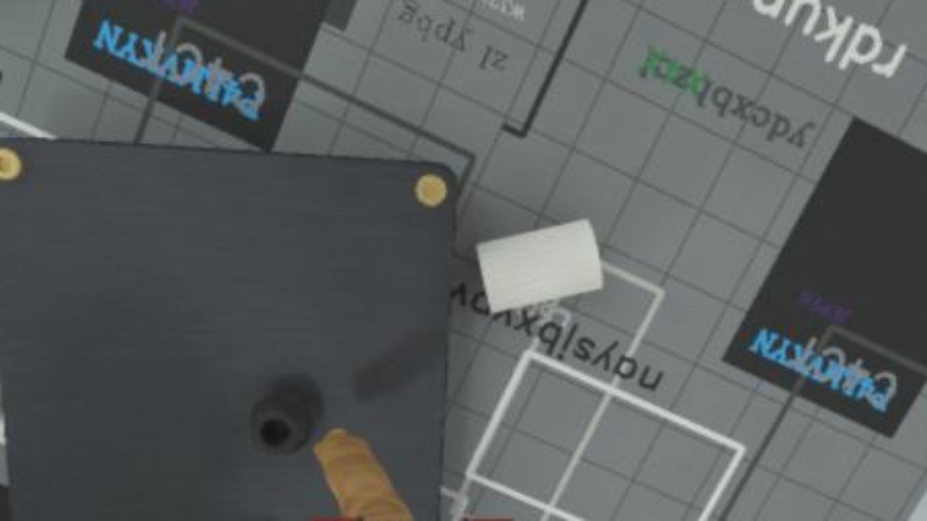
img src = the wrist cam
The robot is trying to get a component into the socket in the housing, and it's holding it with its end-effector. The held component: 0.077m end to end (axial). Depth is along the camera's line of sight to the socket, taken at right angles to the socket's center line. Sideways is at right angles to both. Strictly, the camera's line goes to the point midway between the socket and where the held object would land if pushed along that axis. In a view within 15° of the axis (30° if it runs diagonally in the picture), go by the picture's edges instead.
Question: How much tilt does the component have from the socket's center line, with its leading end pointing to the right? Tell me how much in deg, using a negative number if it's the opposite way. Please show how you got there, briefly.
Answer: Leading end at [336, 439]
30 mm back along its center line: [366, 495]
If it were straight, that would be at [310, 498]
The difference has a component of 47.8 px to the right
At about 5.66 px/mm, that's 47.8 / 5.66 = 8.4 mm
Its back end leans asin(8.4 / 30) = 16° that way, so its leading end points to the left
Final answer: -16
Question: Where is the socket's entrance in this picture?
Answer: [275, 433]
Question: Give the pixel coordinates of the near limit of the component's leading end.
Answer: [341, 430]
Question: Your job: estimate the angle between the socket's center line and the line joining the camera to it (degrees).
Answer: 23 degrees
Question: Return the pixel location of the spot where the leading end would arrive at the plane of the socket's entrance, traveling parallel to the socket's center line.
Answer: [338, 435]
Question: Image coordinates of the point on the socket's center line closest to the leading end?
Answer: [272, 437]
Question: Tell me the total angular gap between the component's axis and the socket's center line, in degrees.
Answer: 19 degrees
